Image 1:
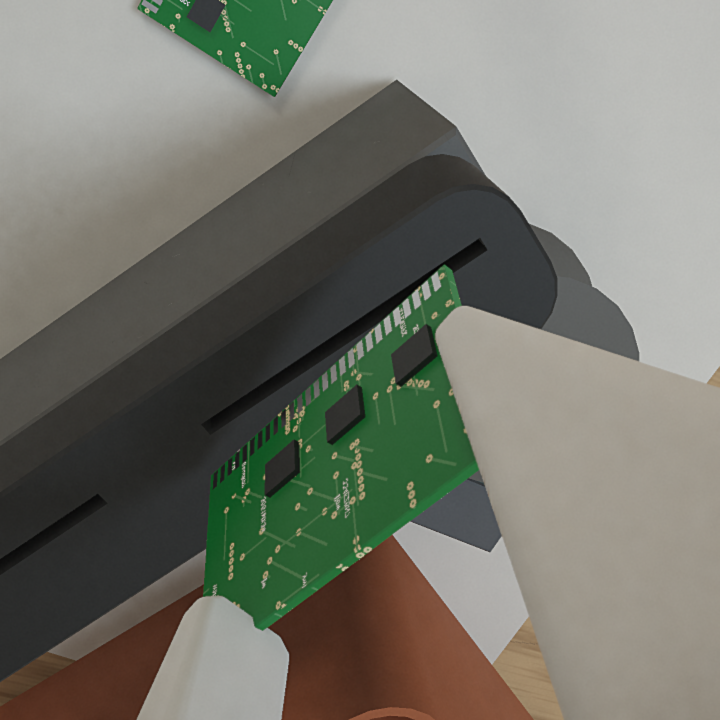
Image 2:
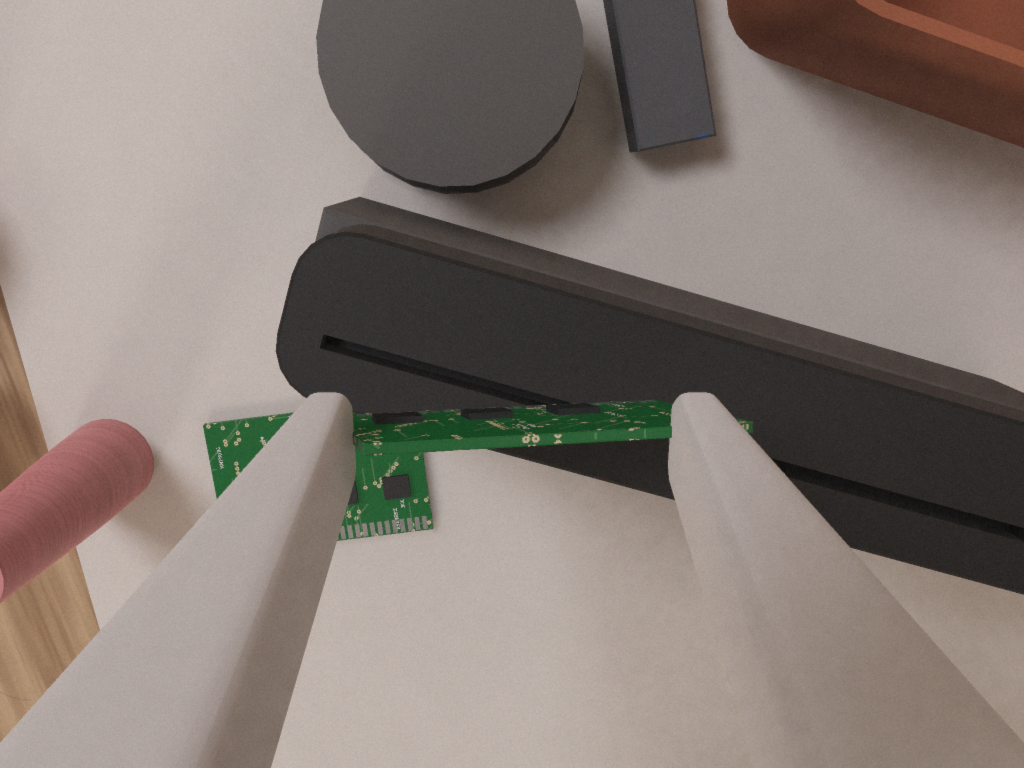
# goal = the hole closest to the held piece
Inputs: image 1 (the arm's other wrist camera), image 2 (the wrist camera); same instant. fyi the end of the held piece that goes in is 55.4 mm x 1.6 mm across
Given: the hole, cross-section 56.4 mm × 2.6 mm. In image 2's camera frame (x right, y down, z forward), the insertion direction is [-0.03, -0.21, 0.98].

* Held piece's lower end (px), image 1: (321, 380)
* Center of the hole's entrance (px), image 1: (341, 338)
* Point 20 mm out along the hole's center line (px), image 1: (358, 393)
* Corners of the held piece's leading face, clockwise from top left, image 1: (213, 472), (440, 267), (447, 273), (221, 475)
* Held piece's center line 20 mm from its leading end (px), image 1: (327, 477)
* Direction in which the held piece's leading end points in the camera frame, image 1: [-0.08, -0.64, 0.76]
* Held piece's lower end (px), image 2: (501, 411)
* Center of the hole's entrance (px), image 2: (475, 383)
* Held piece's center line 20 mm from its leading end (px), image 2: (535, 424)
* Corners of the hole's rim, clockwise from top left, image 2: (323, 334), (628, 418), (623, 432), (319, 348)
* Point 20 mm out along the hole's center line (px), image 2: (474, 409)
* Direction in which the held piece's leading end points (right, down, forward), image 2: [-0.26, -0.07, 0.96]
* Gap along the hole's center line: 11.5 mm
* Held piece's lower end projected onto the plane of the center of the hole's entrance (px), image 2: (500, 396)
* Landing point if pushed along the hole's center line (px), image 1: (314, 350)

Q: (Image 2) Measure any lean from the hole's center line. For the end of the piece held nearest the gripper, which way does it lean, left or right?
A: right

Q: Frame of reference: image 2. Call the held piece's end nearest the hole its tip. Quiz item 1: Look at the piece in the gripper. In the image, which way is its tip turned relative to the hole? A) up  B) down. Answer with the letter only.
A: B

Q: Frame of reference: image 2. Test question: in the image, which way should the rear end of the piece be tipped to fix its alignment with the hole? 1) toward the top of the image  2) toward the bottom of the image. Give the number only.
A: 2

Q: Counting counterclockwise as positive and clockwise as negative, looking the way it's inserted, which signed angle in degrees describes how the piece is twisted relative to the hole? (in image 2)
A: 16°

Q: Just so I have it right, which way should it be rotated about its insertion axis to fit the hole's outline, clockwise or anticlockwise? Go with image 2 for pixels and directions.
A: Clockwise

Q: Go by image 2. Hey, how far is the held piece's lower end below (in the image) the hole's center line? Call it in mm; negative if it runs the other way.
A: 2.4

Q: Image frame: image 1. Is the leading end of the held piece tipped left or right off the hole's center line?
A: Right

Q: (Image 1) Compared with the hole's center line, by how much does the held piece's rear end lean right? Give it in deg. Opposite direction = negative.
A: -7

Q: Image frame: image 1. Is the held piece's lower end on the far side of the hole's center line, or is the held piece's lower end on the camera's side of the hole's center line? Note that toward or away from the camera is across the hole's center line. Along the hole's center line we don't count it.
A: Far side
